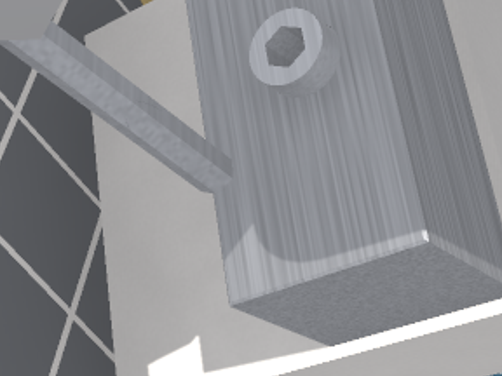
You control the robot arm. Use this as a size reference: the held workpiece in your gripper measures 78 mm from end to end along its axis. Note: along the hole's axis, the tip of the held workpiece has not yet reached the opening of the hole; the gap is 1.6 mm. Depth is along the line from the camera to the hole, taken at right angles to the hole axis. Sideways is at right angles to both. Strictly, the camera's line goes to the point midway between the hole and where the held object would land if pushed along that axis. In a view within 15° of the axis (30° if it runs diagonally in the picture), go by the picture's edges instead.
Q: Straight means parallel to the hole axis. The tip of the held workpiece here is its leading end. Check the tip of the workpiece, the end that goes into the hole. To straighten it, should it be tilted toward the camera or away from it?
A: Away from it
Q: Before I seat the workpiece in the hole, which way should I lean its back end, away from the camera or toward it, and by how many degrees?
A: Toward the camera, by 9 degrees.
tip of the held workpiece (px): (217, 176)
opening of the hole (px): (284, 46)
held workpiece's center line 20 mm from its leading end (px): (123, 105)
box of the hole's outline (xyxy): [265, 26, 304, 67]
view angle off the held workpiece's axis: 47°
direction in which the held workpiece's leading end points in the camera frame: [0.70, 0.48, 0.54]
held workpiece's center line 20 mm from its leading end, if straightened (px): (126, 129)
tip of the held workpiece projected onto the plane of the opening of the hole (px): (224, 180)
